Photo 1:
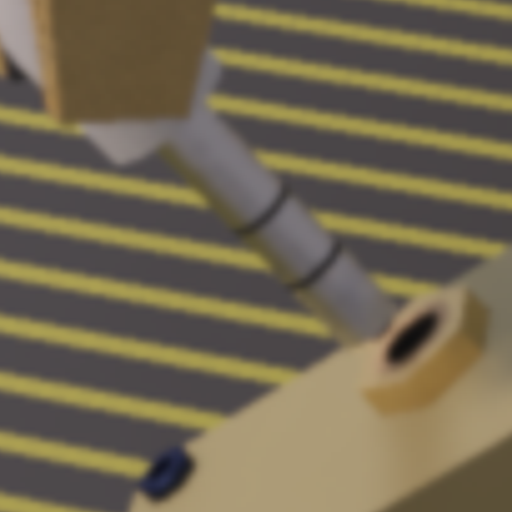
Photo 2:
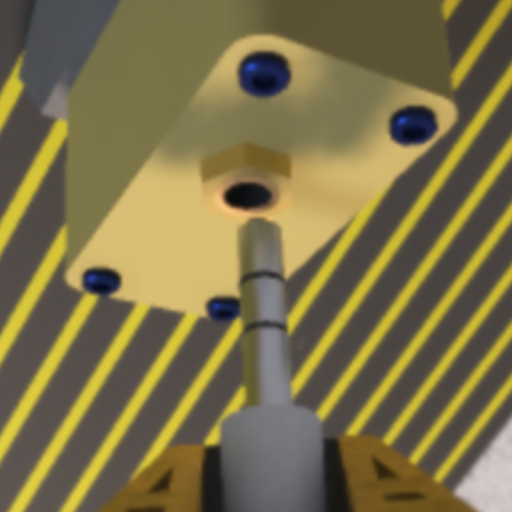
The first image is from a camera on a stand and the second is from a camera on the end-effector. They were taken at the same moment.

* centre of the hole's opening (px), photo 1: [411, 337]
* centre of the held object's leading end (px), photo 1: [376, 331]
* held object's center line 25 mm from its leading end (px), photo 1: [201, 147]
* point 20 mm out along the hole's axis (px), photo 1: [274, 192]
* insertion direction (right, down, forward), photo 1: [0.64, 0.65, 0.41]
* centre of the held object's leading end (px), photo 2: [258, 225]
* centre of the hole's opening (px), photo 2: [247, 196]
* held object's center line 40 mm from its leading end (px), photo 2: [274, 497]
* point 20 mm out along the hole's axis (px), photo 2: [254, 325]
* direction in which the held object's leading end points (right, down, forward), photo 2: [-0.06, -0.94, 0.32]
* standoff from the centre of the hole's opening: 4 mm
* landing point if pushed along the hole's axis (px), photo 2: [257, 204]
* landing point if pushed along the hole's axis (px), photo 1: [400, 356]
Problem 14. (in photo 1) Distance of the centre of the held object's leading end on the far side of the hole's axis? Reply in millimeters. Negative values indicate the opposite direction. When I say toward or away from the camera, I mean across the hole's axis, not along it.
-1
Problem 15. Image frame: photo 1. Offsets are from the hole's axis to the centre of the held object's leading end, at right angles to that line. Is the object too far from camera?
No
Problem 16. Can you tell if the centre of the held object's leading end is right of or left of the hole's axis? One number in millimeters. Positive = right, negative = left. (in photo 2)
1
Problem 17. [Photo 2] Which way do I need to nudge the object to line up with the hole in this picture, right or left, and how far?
Left, 1 mm
